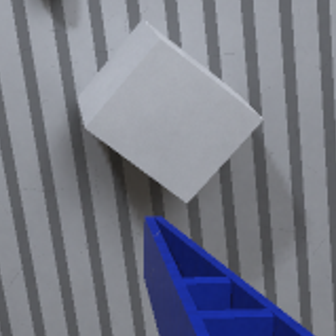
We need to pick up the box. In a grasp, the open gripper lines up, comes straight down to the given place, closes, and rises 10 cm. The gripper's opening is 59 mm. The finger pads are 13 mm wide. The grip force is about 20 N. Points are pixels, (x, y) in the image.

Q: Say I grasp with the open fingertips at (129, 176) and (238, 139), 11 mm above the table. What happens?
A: It slips out as the fingers close.
